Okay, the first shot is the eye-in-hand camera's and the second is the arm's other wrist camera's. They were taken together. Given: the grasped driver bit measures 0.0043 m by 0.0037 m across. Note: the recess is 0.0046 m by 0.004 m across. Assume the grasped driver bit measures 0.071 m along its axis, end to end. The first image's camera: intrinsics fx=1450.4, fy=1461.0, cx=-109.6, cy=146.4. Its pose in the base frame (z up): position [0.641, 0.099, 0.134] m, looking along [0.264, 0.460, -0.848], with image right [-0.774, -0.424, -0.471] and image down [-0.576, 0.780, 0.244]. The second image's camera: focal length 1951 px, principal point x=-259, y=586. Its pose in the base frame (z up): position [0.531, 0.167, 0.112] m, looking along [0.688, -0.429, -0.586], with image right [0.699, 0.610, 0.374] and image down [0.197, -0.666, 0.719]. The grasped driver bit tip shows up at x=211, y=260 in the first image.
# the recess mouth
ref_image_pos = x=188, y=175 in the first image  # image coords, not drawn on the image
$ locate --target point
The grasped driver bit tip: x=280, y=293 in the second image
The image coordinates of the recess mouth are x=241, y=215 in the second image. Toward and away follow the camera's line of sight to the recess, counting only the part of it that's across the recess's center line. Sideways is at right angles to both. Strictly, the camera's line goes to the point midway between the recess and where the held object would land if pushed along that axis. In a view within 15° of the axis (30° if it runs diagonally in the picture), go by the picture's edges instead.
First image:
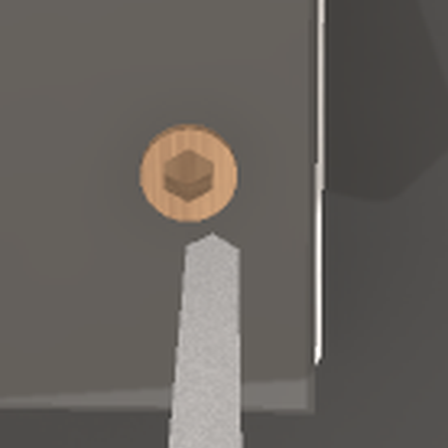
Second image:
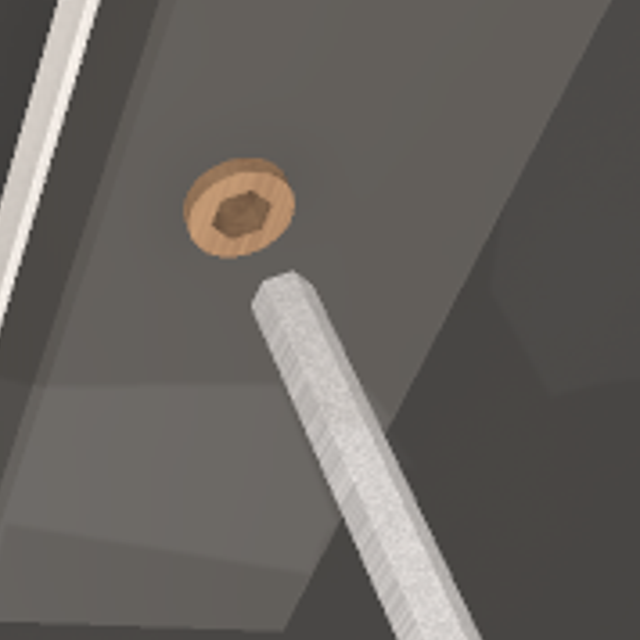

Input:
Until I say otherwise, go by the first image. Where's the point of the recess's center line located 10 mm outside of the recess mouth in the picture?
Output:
x=191, y=211

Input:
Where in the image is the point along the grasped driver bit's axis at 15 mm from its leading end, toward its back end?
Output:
x=208, y=334

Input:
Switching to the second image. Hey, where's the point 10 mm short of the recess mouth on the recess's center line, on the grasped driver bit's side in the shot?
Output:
x=275, y=302

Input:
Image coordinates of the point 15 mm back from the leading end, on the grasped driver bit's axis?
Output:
x=350, y=445

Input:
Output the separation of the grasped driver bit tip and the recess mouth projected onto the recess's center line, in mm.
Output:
12.7

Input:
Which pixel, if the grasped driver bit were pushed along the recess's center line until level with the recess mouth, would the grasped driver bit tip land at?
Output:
x=236, y=181

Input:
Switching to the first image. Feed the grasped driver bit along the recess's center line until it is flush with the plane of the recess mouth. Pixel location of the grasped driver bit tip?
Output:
x=206, y=210

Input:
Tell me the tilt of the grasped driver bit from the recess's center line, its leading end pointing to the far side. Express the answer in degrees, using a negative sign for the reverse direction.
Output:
0

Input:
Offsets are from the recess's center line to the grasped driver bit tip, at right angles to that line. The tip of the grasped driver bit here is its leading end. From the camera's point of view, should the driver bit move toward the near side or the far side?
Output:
Toward the near side.

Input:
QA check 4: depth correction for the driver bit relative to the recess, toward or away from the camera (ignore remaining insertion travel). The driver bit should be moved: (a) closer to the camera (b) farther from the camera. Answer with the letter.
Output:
a

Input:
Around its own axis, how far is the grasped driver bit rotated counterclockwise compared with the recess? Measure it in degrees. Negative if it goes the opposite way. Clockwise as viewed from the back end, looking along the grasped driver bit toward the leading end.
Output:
-3

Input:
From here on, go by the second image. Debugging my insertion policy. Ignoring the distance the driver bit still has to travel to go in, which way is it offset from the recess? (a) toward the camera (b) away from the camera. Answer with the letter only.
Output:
a

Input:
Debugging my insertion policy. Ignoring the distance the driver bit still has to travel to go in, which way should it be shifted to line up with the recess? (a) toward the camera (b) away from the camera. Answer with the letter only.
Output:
b
